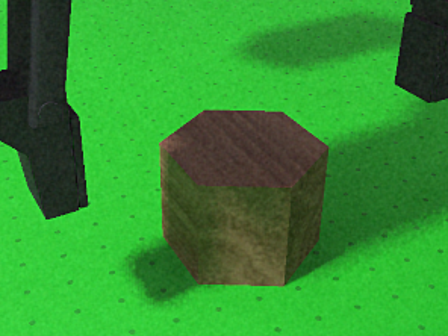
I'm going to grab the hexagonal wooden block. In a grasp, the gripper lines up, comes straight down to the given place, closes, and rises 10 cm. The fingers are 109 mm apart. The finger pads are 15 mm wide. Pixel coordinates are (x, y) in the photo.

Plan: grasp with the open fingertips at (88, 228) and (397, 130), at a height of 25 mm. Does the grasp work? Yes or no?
Yes
